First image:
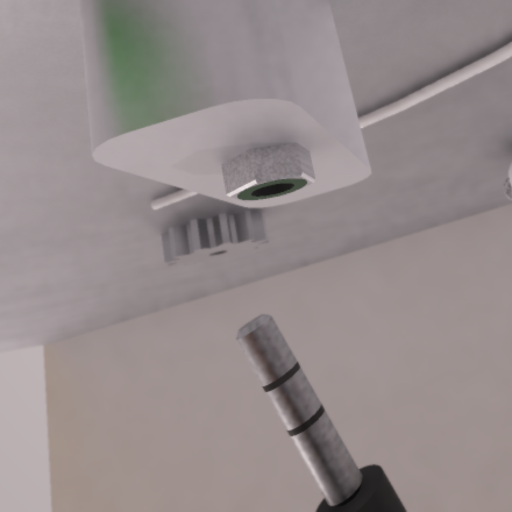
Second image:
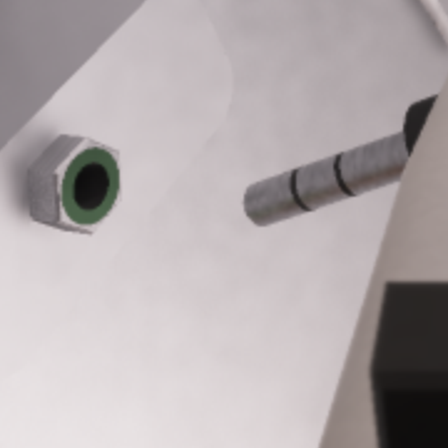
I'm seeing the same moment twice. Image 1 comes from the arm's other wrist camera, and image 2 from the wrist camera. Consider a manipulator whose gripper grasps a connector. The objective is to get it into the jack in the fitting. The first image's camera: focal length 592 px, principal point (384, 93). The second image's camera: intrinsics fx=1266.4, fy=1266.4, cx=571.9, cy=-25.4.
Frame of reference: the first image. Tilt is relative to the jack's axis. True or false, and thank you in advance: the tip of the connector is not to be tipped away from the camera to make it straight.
False
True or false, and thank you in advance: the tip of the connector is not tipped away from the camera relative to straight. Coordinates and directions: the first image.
True
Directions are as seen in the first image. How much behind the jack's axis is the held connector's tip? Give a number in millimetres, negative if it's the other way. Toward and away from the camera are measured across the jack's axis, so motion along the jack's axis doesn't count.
11.6
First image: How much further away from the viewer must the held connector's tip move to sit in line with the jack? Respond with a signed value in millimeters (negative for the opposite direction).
-11.6
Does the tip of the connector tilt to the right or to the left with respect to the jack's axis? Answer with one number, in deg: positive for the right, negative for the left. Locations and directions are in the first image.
-19
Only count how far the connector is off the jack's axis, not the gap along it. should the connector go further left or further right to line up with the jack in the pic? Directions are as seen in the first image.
further right
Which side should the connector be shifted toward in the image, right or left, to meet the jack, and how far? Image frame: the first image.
Right, 6.7 mm
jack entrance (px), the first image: (272, 189)
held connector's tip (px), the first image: (251, 322)
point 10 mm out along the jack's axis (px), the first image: (285, 254)
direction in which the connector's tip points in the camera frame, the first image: [-0.52, -0.85, 0.10]
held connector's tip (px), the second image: (253, 206)
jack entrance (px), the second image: (91, 186)
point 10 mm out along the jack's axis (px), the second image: (146, 193)
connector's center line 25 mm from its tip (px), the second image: (399, 156)
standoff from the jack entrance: 17.6 mm
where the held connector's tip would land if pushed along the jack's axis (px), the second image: (157, 194)
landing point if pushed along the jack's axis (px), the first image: (233, 213)
